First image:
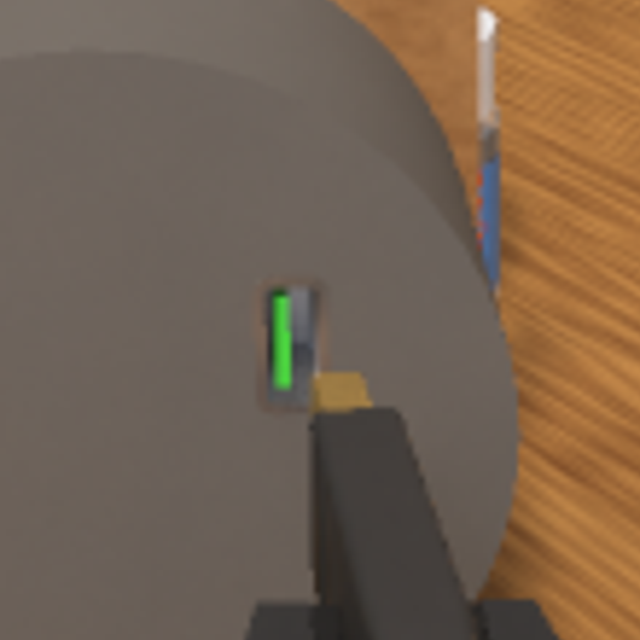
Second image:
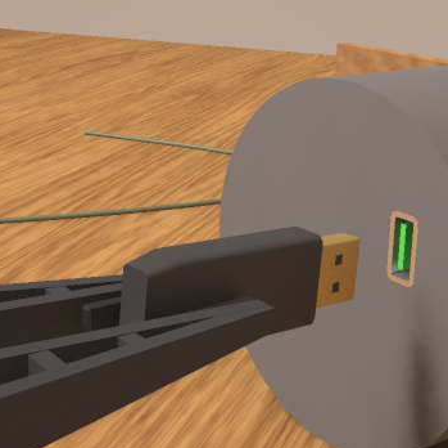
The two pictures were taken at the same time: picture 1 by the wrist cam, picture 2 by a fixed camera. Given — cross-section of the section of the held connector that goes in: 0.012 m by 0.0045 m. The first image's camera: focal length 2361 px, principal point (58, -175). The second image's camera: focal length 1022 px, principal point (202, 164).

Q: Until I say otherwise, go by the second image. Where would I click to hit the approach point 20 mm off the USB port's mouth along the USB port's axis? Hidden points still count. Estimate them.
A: (328, 266)
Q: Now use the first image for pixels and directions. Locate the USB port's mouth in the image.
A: (292, 346)
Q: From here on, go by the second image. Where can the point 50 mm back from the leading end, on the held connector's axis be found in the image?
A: (135, 309)
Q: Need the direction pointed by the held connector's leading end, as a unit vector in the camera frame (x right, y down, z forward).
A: [0.76, -0.07, 0.64]
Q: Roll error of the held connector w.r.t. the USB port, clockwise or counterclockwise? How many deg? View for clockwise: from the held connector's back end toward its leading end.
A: 0 deg
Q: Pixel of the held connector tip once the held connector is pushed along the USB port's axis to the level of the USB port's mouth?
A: (414, 249)
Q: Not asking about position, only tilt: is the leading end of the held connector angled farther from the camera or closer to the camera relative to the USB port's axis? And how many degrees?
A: Farther, 5 deg
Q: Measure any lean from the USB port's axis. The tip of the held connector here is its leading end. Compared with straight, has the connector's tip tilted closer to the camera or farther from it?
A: Farther from the camera.
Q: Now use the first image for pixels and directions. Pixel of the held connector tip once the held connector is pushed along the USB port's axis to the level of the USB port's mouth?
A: (325, 337)
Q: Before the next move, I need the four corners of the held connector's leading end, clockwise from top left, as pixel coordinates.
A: (311, 372), (361, 370), (363, 493), (313, 495)
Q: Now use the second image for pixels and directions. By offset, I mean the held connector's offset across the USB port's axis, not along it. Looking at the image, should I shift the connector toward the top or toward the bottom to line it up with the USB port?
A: Shift it toward the top of the image.
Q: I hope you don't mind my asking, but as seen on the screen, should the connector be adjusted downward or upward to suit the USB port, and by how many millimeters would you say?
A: Upward, 0.7 mm
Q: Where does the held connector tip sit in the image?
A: (348, 265)
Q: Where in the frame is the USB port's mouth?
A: (402, 249)
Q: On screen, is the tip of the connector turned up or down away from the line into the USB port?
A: down
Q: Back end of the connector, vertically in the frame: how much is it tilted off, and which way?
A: 2°, up
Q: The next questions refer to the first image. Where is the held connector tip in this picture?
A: (337, 433)
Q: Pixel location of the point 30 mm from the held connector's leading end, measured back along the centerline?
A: (389, 609)
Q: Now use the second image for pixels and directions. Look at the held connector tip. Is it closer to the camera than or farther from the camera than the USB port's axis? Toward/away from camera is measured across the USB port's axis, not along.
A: Closer
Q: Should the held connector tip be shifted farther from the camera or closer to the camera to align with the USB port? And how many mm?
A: Farther, 3.3 mm
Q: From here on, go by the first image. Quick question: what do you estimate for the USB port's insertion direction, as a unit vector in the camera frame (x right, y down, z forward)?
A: [0.05, -0.27, 0.96]
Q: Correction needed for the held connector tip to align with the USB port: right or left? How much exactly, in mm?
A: Left, 3.3 mm
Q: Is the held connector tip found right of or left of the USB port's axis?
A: Right
